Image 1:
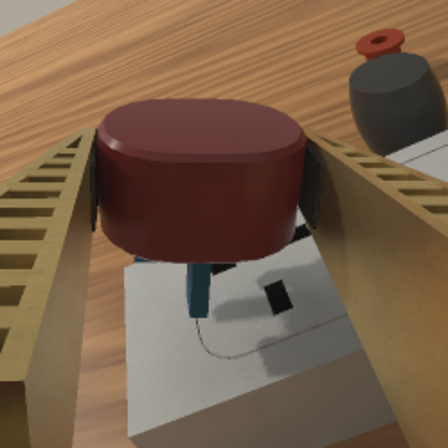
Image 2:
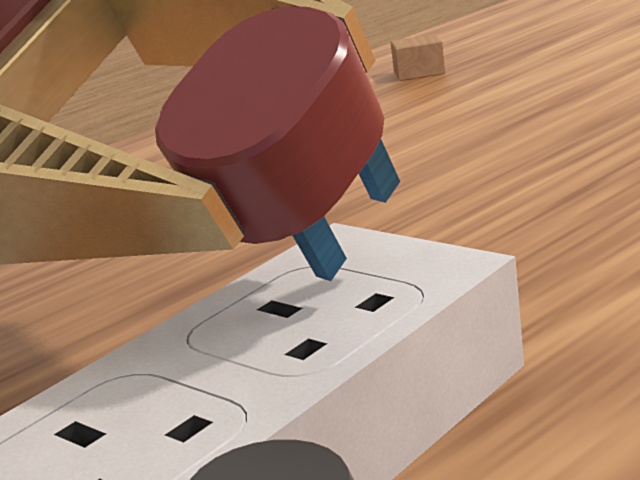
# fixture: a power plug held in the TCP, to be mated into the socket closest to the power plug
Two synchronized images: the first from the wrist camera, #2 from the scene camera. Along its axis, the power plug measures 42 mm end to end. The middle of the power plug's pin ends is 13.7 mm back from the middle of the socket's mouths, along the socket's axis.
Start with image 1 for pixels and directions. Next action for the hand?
Swing the power plug's tail end 27° to the left, pivoting on its bottom. Shift the power plug 18.0 mm to the right and 3.9 mm further from the camera. Then push it straight in.
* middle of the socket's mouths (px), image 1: (269, 274)
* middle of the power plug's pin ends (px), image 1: (192, 283)
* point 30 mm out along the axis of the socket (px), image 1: (226, 189)
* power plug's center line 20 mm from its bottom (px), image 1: (196, 211)
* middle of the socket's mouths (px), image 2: (306, 315)
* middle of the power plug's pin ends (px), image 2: (325, 220)
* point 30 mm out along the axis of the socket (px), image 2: (284, 180)
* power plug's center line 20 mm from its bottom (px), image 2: (290, 156)
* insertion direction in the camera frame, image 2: [0.14, 0.91, 0.38]
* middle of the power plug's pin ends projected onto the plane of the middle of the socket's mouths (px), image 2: (333, 277)
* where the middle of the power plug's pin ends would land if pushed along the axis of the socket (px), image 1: (213, 319)
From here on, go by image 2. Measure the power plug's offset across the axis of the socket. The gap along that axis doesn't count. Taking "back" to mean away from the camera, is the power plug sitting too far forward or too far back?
too far back
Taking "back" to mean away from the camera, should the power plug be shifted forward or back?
forward
